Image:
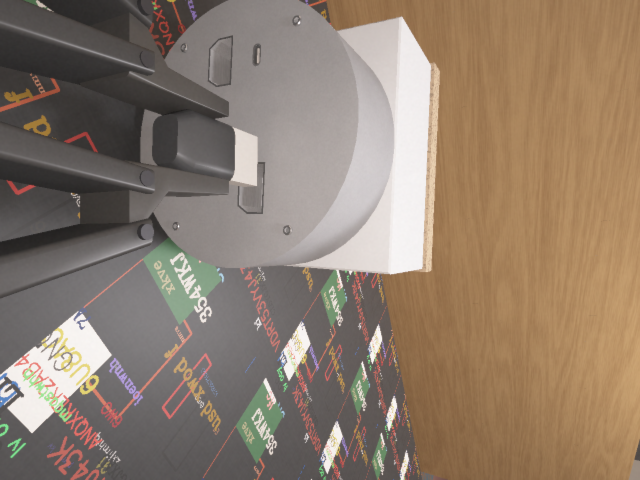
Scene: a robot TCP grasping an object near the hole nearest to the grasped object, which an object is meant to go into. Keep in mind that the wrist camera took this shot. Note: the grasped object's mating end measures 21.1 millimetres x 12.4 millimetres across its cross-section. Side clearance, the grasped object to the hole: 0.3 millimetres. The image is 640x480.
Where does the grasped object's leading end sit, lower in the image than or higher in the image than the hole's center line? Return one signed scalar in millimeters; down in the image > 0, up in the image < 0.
-10.4
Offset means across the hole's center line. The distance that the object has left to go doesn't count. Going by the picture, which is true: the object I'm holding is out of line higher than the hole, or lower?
higher
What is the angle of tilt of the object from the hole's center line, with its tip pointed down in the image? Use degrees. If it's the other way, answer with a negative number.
0
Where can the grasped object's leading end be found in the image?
[246, 162]
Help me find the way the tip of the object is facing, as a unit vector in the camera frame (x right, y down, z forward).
[0.46, 0.02, 0.89]
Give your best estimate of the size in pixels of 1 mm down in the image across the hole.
2.2
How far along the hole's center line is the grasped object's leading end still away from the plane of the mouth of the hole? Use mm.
6.8 mm
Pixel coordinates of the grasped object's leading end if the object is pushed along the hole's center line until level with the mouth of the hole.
[255, 165]
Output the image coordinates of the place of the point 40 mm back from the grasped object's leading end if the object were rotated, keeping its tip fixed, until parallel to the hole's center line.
[174, 141]
